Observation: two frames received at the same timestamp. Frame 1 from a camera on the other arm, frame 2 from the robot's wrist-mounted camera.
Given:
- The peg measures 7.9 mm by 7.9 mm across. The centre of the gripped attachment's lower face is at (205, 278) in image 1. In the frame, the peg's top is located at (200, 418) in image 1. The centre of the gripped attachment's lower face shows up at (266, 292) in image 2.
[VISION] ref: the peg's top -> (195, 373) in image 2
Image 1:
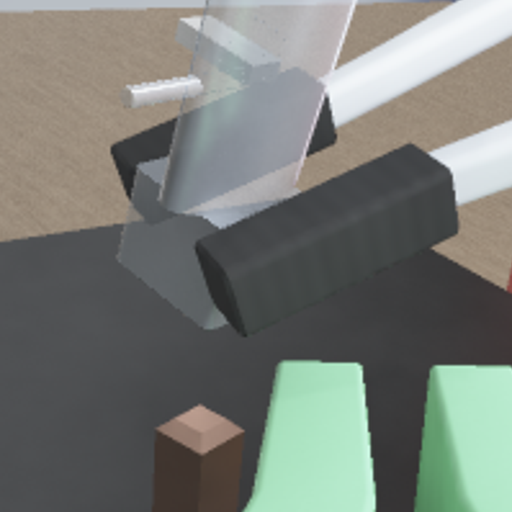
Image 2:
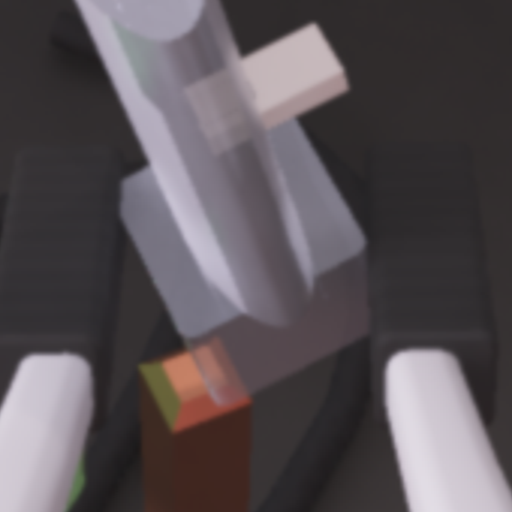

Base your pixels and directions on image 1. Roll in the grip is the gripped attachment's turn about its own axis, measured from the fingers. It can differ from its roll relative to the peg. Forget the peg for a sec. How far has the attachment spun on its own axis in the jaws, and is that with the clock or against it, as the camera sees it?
25 degrees against the clock
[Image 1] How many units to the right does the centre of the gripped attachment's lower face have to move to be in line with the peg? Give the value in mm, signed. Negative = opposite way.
0.6
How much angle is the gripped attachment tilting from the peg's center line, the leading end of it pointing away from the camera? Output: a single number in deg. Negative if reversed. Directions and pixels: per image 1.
9
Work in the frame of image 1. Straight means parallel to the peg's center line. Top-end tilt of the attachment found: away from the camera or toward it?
The top end is tilted 9° toward the camera.
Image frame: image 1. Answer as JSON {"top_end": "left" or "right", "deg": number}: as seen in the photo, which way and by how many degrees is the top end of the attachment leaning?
{"top_end": "right", "deg": 10}
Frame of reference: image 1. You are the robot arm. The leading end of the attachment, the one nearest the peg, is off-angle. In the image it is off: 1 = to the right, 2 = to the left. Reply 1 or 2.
2
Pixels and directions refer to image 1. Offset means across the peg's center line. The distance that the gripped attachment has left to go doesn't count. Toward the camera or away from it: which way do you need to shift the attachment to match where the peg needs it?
Toward
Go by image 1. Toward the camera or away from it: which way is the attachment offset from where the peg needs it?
Away
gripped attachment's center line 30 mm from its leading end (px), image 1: (271, 51)
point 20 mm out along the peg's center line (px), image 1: (210, 274)
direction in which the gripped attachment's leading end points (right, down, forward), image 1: [-0.29, 0.76, 0.58]
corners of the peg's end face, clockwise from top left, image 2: (161, 362), (207, 345), (228, 384), (181, 402)
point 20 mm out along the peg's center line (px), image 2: (194, 247)
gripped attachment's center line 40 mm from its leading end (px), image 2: (159, 29)
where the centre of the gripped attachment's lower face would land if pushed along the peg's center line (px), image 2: (262, 394)
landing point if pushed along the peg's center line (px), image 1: (198, 391)
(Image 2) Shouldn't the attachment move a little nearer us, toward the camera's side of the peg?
No
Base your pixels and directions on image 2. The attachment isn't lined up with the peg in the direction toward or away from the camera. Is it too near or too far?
Too near
